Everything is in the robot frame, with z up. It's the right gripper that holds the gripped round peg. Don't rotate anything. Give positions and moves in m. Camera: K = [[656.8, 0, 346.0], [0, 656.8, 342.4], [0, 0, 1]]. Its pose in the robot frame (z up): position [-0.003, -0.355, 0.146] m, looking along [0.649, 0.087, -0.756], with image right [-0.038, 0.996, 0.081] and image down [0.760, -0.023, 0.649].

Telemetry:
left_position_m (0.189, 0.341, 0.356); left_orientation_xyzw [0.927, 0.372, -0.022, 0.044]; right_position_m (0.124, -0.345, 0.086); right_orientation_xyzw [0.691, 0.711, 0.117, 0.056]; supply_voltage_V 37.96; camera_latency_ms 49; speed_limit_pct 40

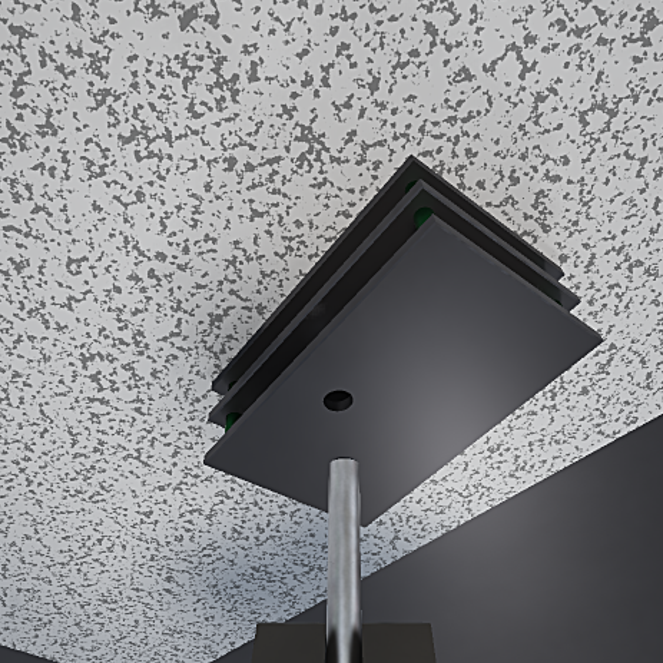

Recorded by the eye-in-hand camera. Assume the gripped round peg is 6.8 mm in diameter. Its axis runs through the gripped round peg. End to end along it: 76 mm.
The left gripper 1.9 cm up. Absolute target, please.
(0.189, 0.341, 0.375)

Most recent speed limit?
40%

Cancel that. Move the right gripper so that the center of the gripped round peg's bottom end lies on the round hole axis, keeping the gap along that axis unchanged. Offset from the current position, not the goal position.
(0.000, 0.000, 0.000)
